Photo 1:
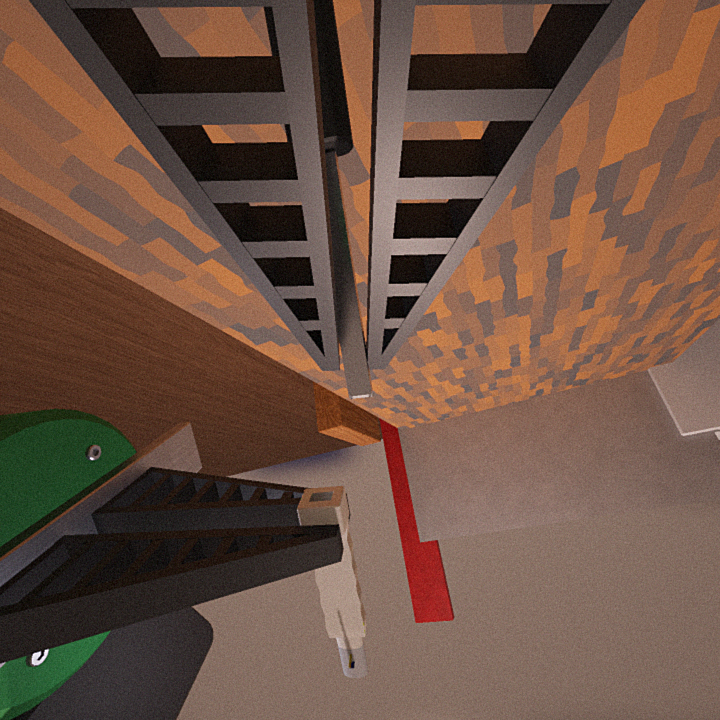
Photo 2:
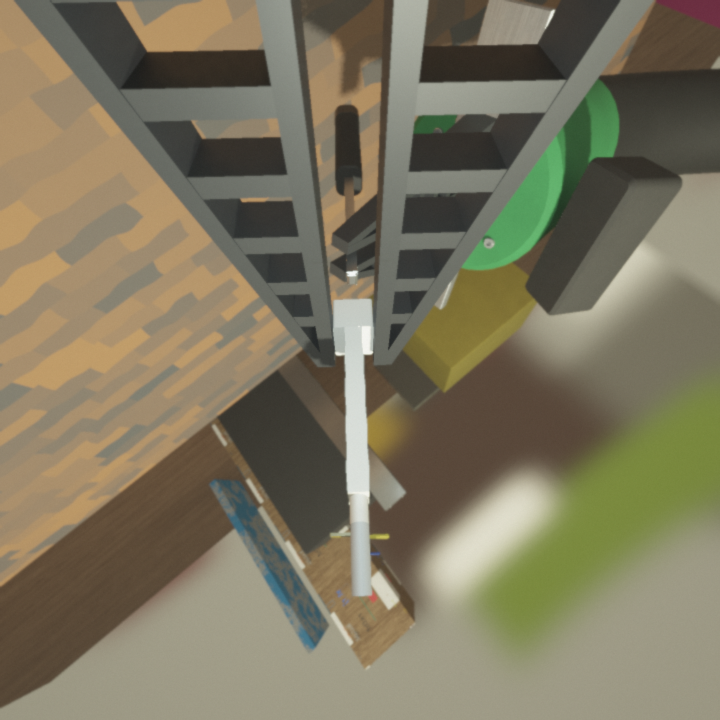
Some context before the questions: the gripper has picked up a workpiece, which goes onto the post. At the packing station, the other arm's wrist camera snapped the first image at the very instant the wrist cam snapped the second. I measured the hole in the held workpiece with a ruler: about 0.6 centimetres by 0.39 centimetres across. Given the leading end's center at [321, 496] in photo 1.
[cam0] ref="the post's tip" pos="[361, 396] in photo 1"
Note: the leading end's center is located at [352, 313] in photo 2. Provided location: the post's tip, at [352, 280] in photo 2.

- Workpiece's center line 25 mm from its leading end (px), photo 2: [355, 404]
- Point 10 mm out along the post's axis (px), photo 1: [367, 434]
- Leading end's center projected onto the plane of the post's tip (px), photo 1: [302, 402]
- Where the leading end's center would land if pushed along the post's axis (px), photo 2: [350, 243]
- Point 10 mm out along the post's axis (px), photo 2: [353, 303]

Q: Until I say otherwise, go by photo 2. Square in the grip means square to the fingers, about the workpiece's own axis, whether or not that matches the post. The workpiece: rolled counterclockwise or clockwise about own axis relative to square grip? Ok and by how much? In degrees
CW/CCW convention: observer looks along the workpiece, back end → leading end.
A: 0°
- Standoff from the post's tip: 26.3 mm
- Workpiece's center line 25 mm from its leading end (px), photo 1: [337, 575]

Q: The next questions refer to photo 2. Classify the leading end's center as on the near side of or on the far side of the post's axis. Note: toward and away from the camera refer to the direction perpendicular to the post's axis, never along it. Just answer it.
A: Near side

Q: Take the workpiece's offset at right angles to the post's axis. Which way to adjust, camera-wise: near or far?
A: Far.
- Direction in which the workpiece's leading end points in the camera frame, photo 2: [-0.04, -0.84, 0.53]
